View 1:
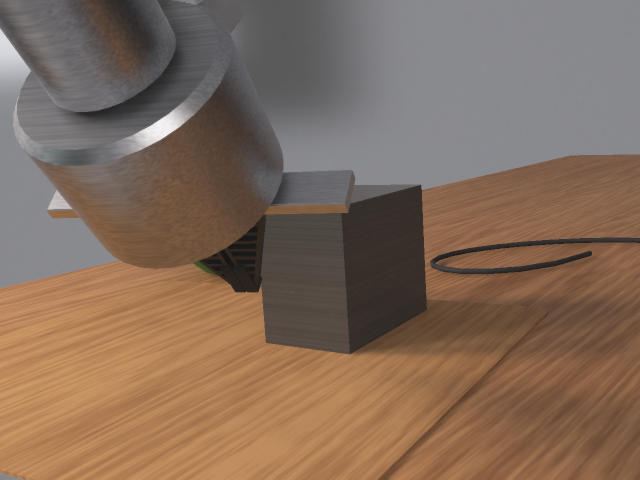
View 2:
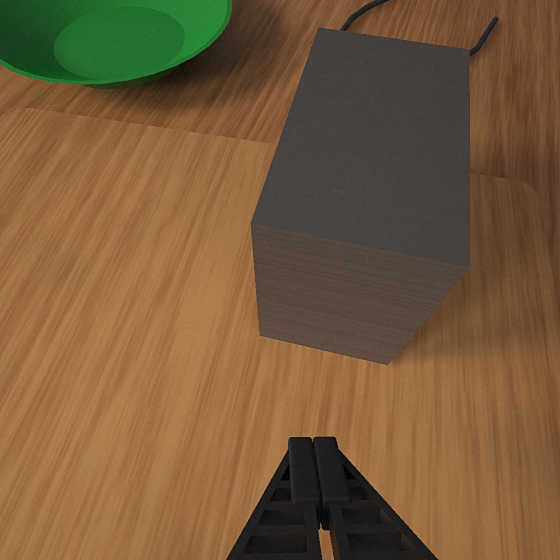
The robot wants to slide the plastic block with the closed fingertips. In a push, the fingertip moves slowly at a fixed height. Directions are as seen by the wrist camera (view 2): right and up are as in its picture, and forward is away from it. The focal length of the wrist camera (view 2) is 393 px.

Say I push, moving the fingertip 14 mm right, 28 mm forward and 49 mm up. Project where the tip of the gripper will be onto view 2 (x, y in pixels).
(346, 261)

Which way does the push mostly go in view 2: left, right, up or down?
up

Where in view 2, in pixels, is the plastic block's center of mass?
(354, 205)

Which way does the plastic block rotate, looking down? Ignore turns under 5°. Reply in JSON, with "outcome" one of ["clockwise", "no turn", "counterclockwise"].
{"outcome": "no turn"}

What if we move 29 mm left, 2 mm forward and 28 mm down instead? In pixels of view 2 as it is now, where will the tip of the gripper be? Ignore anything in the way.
(198, 554)

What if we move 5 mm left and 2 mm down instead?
(291, 457)
